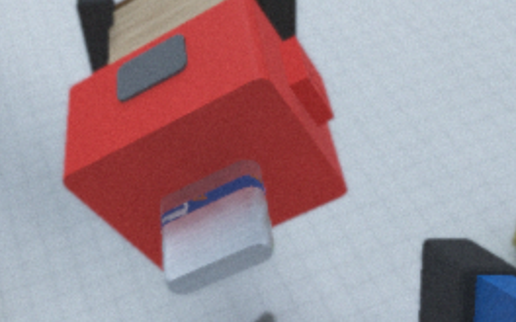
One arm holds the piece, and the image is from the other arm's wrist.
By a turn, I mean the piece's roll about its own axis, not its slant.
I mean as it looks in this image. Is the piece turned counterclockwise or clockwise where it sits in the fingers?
Counterclockwise
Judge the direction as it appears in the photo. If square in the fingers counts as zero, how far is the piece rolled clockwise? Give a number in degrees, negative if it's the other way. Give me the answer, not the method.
-26.4
